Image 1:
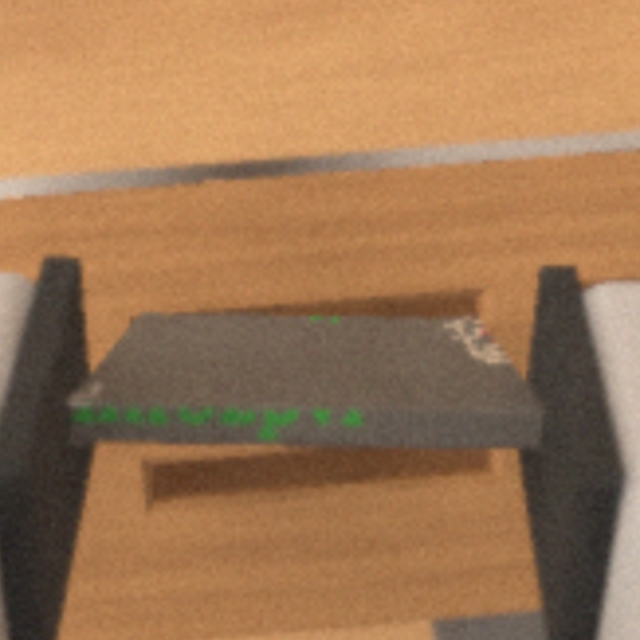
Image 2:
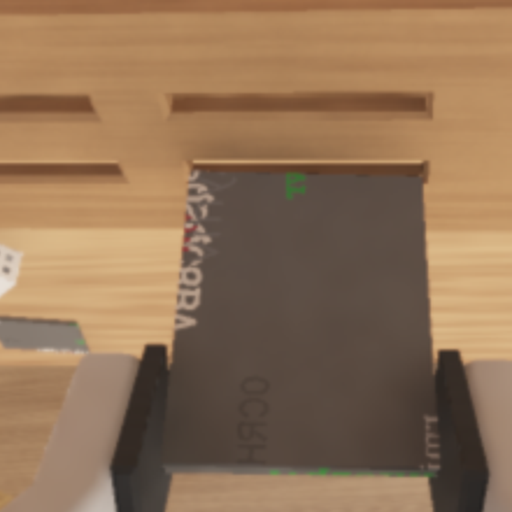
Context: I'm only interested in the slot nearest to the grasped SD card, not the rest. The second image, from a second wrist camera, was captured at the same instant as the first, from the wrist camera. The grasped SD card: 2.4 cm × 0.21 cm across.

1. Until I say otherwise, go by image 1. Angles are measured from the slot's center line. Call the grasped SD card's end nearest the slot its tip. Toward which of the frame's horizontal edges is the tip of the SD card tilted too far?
Toward the top edge

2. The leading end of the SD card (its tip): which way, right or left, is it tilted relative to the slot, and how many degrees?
Right, 3°

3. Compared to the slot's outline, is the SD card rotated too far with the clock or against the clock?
with

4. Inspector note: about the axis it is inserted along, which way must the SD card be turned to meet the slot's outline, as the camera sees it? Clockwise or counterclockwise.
counterclockwise
